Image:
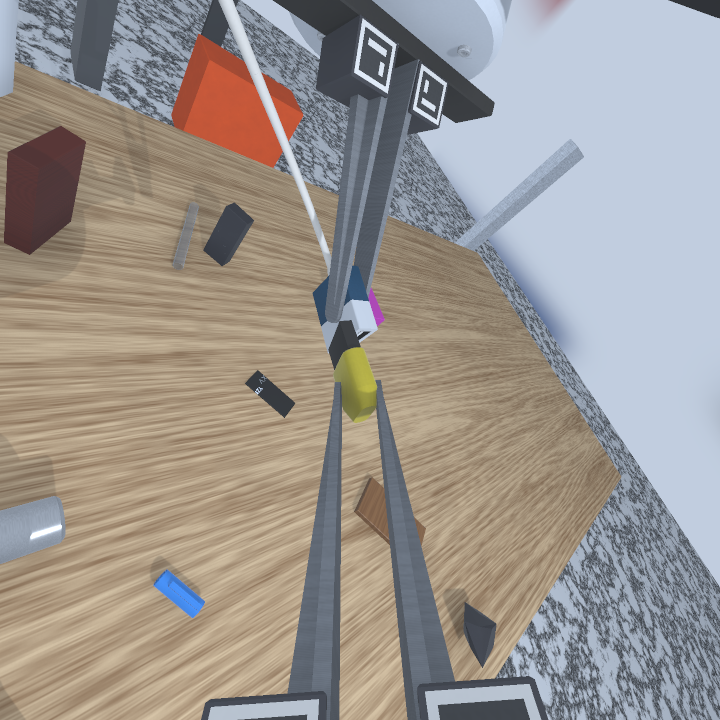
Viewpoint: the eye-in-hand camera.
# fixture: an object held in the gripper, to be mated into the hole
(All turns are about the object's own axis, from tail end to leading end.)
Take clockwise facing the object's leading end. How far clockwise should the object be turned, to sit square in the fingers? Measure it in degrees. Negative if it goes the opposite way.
17.7
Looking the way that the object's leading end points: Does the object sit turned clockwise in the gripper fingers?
Yes
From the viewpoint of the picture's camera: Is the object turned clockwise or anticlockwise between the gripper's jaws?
Clockwise
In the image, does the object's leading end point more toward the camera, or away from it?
Away
